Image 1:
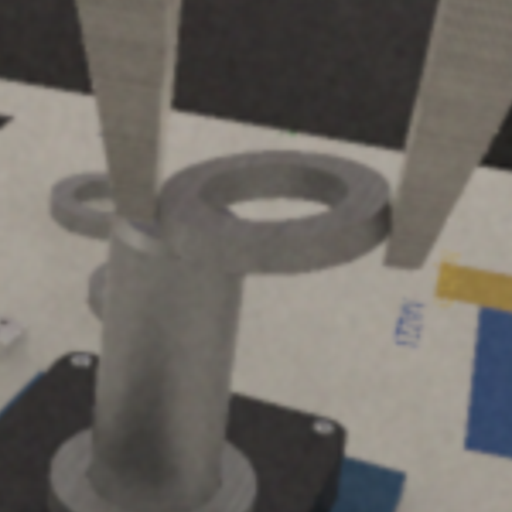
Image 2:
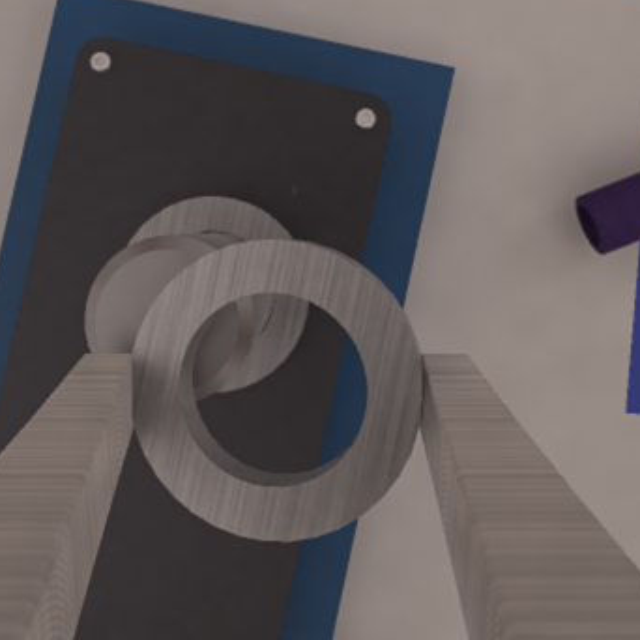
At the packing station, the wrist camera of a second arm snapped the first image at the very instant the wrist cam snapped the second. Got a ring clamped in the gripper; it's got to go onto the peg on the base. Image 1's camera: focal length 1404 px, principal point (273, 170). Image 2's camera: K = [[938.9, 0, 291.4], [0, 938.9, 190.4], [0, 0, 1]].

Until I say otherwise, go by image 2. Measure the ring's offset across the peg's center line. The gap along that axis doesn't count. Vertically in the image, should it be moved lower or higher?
Higher
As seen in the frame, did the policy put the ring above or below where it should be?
Below
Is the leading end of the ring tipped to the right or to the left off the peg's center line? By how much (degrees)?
right, 9 degrees
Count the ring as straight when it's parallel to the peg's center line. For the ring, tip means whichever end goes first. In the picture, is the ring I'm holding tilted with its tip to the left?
No
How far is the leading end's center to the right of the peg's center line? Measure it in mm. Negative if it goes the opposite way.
16.4
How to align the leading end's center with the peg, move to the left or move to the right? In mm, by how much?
left, 16.4 mm
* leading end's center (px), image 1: (274, 226)
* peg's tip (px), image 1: (182, 218)
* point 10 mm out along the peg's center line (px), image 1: (188, 165)
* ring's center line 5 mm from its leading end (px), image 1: (273, 199)
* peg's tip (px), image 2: (166, 321)
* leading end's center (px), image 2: (281, 381)
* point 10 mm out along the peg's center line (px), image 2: (154, 329)
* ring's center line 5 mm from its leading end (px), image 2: (273, 387)
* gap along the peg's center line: 4.3 mm
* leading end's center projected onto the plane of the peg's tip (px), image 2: (282, 376)
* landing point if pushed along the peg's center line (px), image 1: (271, 249)
